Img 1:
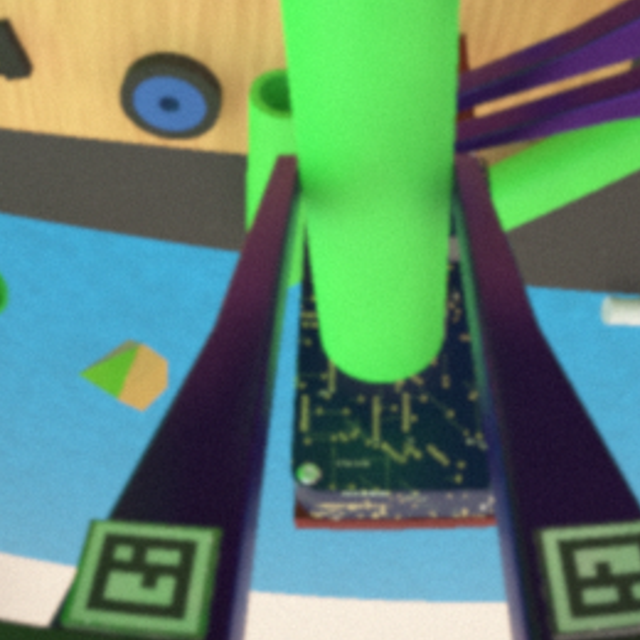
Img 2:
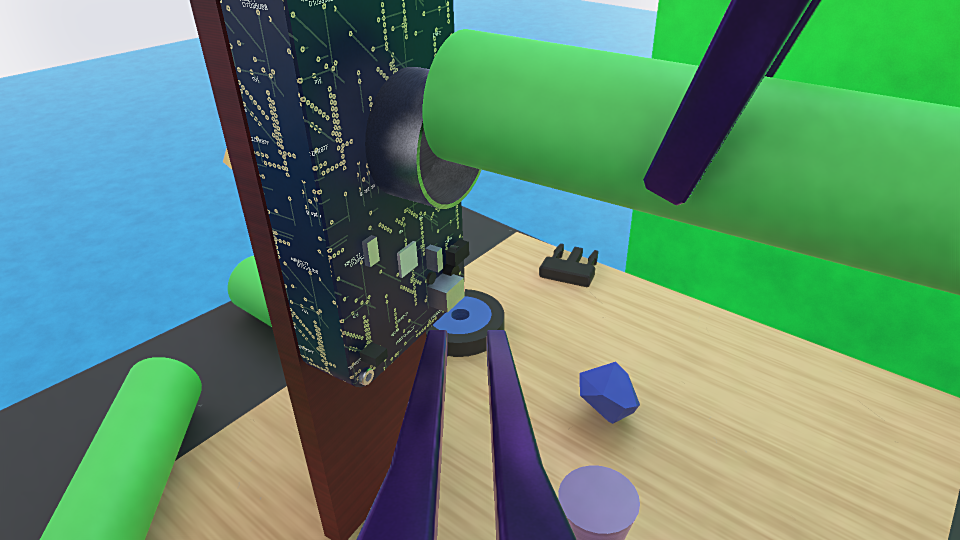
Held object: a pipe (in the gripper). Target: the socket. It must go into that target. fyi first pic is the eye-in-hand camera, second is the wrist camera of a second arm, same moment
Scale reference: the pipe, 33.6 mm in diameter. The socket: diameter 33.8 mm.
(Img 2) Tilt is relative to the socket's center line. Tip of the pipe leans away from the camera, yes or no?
No
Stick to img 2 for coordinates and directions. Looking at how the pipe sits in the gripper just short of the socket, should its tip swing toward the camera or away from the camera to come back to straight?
Its tip should swing 2° away from the camera.
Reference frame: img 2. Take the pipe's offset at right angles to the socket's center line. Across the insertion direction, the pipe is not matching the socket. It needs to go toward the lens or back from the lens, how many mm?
Back from the lens, 4.2 mm.
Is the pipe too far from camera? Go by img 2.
No
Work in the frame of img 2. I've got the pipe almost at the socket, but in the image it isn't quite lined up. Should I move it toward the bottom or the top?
bottom
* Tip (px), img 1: (382, 329)
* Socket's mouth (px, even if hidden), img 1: (386, 293)
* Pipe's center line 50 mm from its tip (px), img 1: (377, 213)
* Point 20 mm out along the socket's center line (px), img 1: (386, 252)
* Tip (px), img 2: (459, 96)
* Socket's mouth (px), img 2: (456, 143)
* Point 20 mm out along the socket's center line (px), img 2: (520, 158)
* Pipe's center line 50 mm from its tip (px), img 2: (643, 135)
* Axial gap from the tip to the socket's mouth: 0.8 mm
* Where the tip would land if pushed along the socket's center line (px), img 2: (456, 96)
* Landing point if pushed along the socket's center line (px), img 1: (382, 331)
